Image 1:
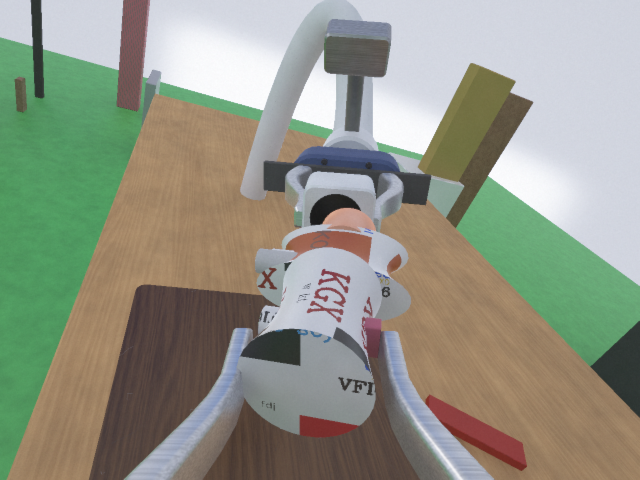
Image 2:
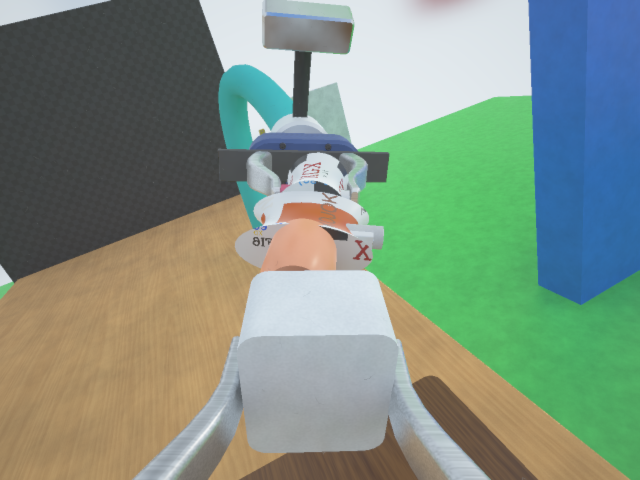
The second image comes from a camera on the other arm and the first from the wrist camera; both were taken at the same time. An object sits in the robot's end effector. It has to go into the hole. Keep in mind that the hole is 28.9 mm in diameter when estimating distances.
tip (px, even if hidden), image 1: (349, 229)
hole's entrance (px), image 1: (335, 218)
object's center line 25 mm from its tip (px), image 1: (343, 250)
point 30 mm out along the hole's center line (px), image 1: (333, 242)
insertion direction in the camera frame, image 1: [0.08, -0.42, 0.91]
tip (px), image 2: (294, 290)
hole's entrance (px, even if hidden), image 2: (317, 315)
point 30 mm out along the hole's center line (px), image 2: (315, 263)
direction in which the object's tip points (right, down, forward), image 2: [-0.07, 0.48, -0.87]
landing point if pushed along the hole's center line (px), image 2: (294, 314)
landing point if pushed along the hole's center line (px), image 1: (349, 219)
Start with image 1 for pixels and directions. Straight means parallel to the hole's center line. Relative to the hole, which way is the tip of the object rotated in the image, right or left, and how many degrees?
Right, 6 degrees
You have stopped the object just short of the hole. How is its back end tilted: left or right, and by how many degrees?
Left, 6°
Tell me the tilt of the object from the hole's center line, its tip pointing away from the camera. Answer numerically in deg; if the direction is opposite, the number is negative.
1
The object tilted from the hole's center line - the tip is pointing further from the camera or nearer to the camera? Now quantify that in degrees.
1 degree further
